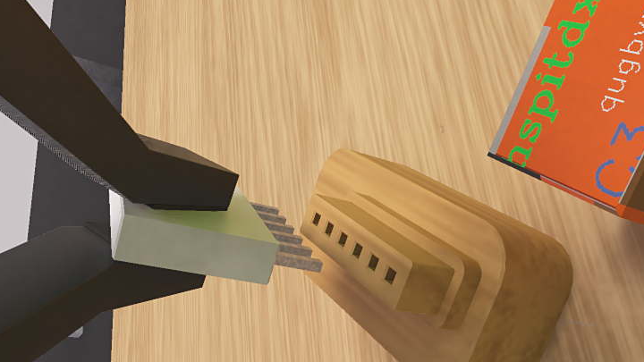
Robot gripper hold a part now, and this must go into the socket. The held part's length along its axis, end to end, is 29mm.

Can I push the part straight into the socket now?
No. Tilt the part's back end 10 degrees closer to the camera, pivoting on its leading end. Then slide it straight in.
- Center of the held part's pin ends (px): (296, 236)
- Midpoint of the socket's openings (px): (348, 244)
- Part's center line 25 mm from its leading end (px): (139, 205)
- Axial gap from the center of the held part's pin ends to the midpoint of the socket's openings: 11 mm
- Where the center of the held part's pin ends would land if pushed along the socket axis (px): (349, 246)
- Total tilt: 10 degrees
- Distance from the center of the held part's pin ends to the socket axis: 0 mm
